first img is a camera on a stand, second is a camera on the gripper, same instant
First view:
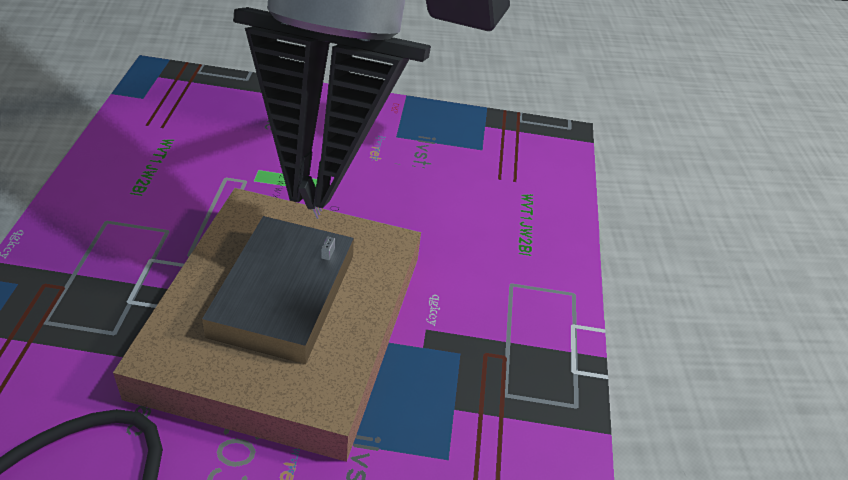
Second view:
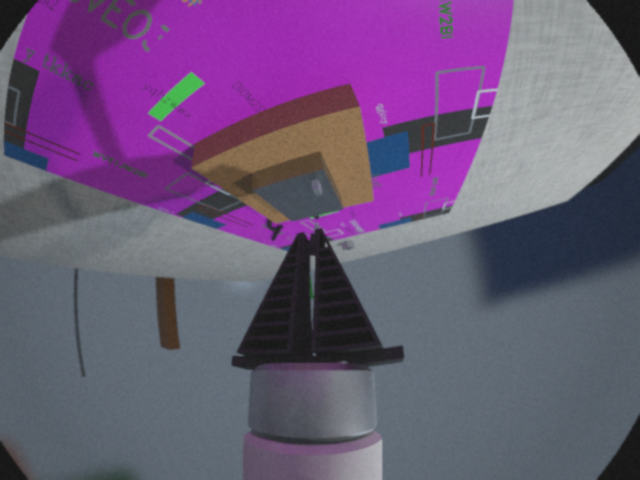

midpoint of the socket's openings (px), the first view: (328, 243)
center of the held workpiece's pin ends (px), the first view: (319, 214)
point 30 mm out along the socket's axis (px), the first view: (328, 198)
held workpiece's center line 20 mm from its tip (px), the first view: (305, 183)
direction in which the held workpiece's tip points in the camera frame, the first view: [0.23, 0.70, 0.68]
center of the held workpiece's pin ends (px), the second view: (317, 223)
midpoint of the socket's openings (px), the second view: (317, 192)
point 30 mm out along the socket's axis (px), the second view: (324, 235)
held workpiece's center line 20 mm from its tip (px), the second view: (312, 253)
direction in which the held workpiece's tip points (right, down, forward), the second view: [0.16, -0.98, 0.09]
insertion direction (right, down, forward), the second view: [-0.13, -0.96, 0.24]
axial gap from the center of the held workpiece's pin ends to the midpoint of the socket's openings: 20.4 mm
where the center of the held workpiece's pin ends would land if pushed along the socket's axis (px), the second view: (313, 195)
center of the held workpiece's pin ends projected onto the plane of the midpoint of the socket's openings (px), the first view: (319, 244)
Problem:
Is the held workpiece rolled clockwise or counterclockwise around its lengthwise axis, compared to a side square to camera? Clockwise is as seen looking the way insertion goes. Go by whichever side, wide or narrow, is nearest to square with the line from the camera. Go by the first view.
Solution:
clockwise
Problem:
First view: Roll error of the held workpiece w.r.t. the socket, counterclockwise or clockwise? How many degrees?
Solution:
Hard to tell from this view: probably between 8° clockwise and 21° counterclockwise. I'd look again from closer, or from another side.
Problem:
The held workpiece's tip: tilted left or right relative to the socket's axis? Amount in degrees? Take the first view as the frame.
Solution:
right, 19°
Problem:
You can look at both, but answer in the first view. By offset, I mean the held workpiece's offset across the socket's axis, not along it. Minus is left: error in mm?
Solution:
-4.4 mm
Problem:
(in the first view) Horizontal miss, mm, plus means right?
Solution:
-4.4 mm
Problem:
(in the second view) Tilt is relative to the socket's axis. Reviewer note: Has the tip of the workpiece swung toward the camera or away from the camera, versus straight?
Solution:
The tip has swung 8° toward the camera.
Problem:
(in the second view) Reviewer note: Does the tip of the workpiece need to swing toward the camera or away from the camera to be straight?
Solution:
The tip needs to swing 8° away from the camera.
